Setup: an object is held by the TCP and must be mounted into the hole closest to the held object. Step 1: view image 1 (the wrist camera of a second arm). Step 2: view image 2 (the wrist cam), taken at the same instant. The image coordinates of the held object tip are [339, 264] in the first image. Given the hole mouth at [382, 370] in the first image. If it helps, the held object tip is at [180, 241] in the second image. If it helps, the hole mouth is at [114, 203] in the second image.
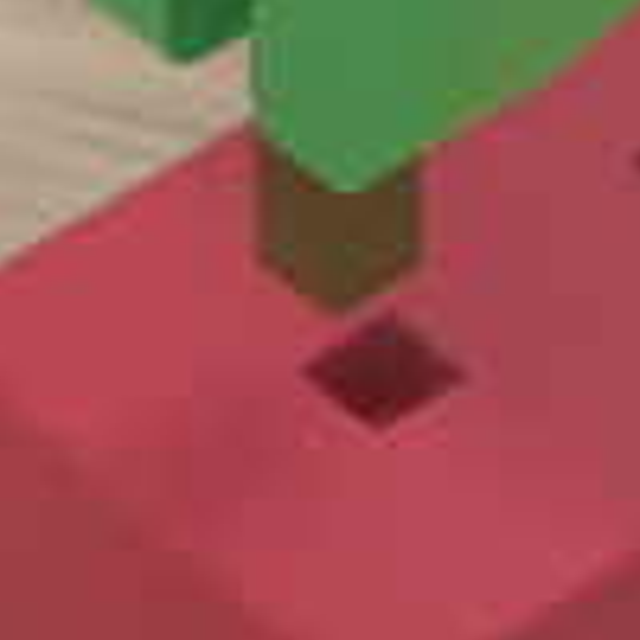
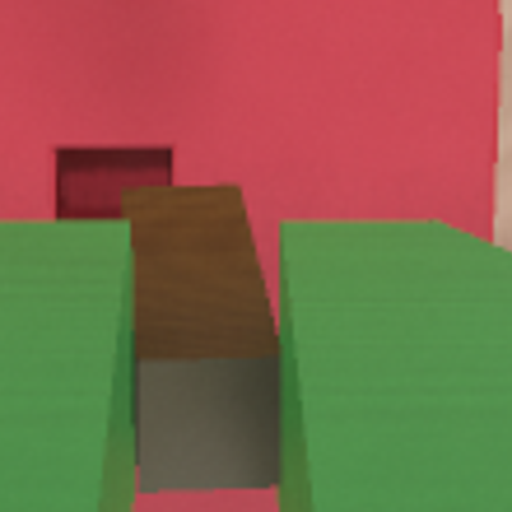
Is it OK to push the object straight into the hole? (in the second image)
No. Swing the object's tail end 2.6 degrees left, pivoting on its tip. Move the object 4.2 mm left. Then guide it straight in.
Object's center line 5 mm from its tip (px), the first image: [338, 206]
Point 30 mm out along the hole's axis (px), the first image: [395, 20]
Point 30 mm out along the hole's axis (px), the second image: [106, 423]
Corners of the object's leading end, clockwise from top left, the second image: [120, 187], [239, 184], [239, 294], [121, 298]
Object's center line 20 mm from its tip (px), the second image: [204, 389]
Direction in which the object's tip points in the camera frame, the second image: [-0.08, -0.28, 0.96]
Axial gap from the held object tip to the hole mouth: 6.7 mm
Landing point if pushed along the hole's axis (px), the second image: [178, 201]
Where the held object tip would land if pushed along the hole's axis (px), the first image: [337, 337]
